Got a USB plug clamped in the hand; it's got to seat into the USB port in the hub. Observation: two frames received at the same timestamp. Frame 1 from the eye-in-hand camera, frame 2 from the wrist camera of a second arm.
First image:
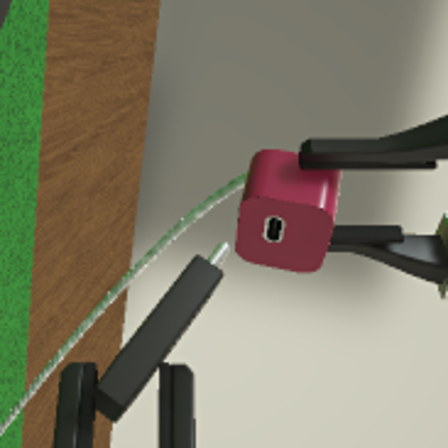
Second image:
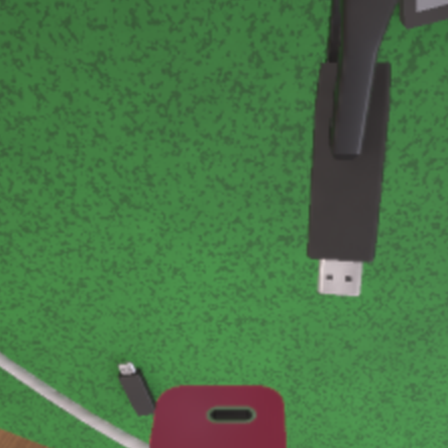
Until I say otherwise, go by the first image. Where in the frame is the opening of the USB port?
[274, 229]

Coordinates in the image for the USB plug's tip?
[221, 252]

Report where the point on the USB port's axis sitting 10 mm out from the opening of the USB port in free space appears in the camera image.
[267, 261]

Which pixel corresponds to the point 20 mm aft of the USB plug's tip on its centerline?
[167, 323]

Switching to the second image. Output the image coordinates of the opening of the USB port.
[231, 414]

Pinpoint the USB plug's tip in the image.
[338, 293]

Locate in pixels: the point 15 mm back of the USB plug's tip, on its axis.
[344, 214]

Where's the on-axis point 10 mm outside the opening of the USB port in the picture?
[230, 380]

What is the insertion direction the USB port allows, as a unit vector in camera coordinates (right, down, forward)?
[0.00, 0.75, 0.66]

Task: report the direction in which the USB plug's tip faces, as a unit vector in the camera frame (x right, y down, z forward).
[-0.02, 0.92, 0.38]

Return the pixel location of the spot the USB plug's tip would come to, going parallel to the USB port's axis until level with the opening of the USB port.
[327, 385]

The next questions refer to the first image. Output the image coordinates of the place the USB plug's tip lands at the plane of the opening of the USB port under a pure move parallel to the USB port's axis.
[244, 164]

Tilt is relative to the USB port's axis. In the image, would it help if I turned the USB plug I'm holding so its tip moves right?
No

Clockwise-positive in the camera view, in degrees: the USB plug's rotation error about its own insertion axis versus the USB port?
14°

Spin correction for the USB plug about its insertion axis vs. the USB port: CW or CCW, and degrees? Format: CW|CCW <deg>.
CCW 14

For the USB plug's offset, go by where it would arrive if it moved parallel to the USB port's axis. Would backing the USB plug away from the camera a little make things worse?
No

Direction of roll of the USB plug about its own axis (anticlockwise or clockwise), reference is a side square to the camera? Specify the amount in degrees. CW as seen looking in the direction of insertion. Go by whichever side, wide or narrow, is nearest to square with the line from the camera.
Can't tell exactly from this view: somewhere between 9° clockwise and 19° anticlockwise. A closer look or another angle would help.

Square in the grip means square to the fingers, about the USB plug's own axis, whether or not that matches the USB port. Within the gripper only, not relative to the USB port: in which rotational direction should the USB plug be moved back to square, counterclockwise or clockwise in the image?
Counterclockwise

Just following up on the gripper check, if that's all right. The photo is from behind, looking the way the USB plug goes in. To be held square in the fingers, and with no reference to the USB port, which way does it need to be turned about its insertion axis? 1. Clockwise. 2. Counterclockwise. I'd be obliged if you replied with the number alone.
2

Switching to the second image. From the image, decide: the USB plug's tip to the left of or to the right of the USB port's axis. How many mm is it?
20.6 mm right

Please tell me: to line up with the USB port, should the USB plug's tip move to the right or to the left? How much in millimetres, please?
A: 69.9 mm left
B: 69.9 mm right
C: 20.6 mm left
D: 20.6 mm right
C

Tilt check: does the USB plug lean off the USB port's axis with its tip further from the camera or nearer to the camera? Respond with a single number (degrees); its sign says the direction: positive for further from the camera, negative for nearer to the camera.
-19

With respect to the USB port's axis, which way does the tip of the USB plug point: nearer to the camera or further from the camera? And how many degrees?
19° nearer

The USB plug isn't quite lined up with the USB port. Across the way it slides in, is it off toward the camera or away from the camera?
away

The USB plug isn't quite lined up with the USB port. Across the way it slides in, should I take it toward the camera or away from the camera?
toward
